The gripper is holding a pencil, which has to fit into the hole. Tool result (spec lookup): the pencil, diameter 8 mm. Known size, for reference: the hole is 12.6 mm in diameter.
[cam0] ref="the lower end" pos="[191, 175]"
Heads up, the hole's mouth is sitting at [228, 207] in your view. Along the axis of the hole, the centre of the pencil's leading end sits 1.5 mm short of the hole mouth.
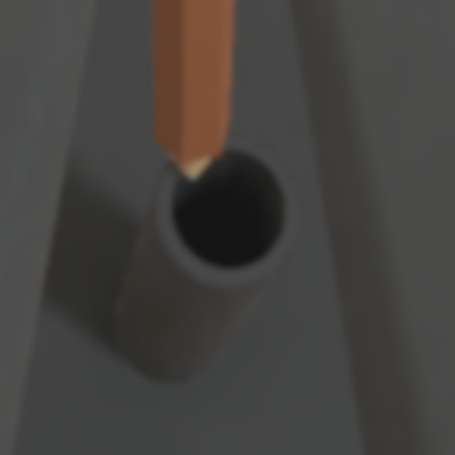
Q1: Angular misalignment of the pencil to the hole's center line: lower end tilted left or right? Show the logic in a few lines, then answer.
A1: Lower end at [191, 175]
30 mm back along its center line: [193, 30]
If it were straight, that would be at [223, 95]
The difference has a component of 29.5 px left
At about 10.44 px/mm, that's 29.5 / 10.44 = 2.8 mm
Its upper end leans asin(2.8 / 30) = 5° that way, so its lower end points right
Answer: Right
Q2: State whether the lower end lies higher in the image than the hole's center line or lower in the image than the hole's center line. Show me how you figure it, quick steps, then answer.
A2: Lower end at [191, 175], hole at [228, 207]
Gap along the axis ≈ 1.5 mm
Pushed straight in, it lands at [190, 178]
Its miss has a component of 28.2 px up in the image
Scale that way ≈ 9.57 px/mm
Offset = 28.2 / 9.57 = 2.9 mm
Answer: Higher
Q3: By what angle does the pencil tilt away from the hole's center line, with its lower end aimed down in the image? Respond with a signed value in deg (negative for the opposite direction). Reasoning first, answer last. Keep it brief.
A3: Lower end at [191, 175]
30 mm back along its center line: [193, 30]
If it were straight, that would be at [223, 95]
The difference has a component of 66.9 px up in the image
At about 10.48 px/mm, that's 66.9 / 10.48 = 6.4 mm
Its upper end leans asin(6.4 / 30) = 12° that way, so its lower end points down in the image
Answer: 12
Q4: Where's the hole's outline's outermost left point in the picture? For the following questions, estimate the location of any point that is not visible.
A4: [171, 206]
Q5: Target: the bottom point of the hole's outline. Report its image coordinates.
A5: [229, 269]
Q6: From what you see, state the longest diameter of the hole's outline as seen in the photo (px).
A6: 121 px
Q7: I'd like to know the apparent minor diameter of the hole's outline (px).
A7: 113 px
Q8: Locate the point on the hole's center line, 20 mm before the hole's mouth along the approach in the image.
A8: [252, 160]
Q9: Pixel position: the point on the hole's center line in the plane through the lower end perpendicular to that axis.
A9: [230, 204]
